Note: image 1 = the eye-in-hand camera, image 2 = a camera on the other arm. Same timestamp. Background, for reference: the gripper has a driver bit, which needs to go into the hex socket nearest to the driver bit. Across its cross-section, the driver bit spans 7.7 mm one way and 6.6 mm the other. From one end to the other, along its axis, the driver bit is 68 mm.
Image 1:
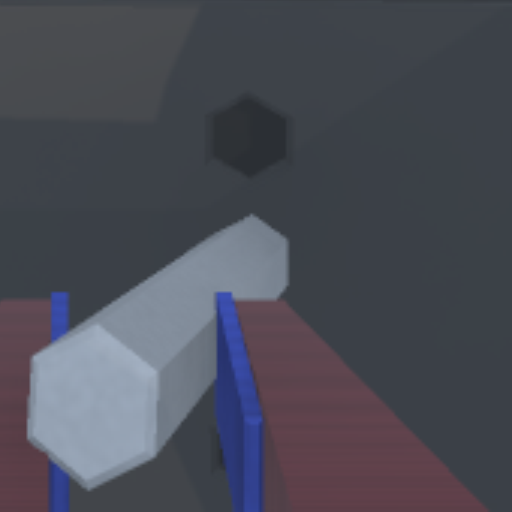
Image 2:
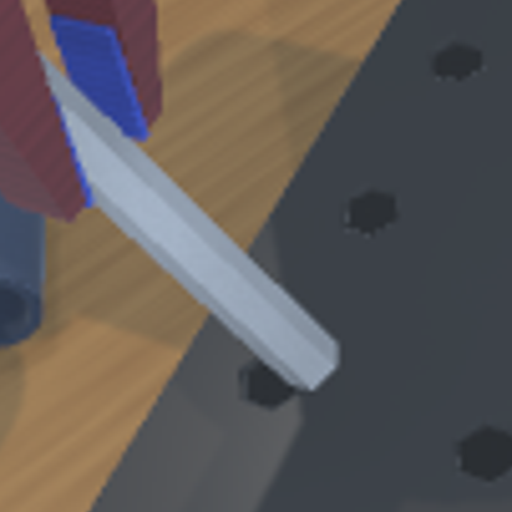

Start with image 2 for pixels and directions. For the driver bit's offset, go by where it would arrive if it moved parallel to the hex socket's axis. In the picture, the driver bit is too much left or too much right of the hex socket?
Too much right
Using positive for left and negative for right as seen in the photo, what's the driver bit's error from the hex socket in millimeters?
-6 mm
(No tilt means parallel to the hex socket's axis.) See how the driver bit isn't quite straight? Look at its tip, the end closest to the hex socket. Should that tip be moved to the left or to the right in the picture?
Left
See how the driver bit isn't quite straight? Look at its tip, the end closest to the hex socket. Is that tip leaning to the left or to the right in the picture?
Right
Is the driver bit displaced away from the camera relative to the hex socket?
No
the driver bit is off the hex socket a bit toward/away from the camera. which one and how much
toward, 6 mm
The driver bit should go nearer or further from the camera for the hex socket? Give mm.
Further, 6 mm.
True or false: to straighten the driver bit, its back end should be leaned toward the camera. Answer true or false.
true
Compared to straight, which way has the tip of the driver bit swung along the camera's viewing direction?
Toward the camera
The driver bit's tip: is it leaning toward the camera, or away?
toward
